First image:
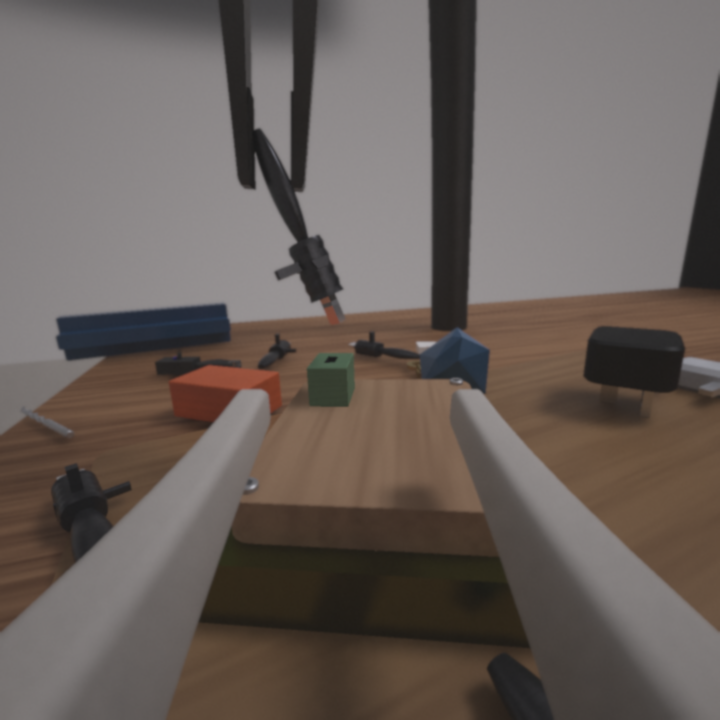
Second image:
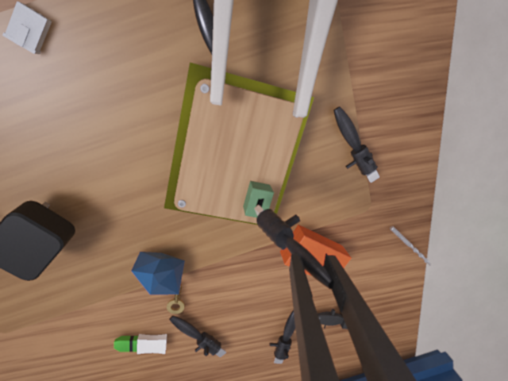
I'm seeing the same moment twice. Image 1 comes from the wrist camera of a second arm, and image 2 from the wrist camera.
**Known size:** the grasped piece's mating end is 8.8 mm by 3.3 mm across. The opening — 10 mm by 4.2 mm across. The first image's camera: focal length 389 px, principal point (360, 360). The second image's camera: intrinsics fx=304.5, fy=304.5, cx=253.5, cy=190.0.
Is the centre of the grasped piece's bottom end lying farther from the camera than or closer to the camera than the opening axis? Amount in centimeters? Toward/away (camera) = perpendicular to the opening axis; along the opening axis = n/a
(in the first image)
0.24 cm closer

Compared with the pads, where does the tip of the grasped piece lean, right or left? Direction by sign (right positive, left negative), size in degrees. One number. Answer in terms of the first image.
25

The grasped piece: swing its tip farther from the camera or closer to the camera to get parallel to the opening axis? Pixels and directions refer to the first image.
Farther

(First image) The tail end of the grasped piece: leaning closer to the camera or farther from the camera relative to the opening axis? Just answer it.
Farther

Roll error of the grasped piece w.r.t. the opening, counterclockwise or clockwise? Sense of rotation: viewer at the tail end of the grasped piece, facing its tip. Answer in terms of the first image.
Counterclockwise

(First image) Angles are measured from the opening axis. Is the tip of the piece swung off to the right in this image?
Yes.

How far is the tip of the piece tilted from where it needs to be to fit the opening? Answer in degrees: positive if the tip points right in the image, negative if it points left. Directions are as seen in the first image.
+21°

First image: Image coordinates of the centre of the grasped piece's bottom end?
(338, 322)

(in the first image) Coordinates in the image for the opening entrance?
(331, 359)

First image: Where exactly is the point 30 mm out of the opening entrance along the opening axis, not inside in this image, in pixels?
(327, 282)

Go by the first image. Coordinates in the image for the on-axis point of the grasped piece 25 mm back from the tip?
(311, 259)

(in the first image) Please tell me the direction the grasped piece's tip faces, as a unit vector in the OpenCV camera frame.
[0.39, 0.90, 0.21]

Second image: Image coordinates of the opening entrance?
(259, 204)

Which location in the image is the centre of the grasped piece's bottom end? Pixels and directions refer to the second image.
(257, 210)

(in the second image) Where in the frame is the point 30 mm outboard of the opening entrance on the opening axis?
(266, 225)

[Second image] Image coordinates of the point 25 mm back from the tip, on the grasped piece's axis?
(278, 231)

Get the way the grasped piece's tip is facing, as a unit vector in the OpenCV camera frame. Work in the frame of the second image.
[-0.46, -0.42, 0.78]

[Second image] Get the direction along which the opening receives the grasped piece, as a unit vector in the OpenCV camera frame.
[-0.13, -0.37, 0.92]

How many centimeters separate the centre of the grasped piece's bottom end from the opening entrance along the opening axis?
1.51 cm

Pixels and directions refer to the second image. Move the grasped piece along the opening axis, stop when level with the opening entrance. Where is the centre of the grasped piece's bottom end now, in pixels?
(254, 201)

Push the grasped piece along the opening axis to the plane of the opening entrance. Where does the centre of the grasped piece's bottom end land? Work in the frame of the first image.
(340, 360)

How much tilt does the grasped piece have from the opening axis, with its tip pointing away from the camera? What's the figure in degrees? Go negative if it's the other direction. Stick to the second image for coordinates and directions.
-12
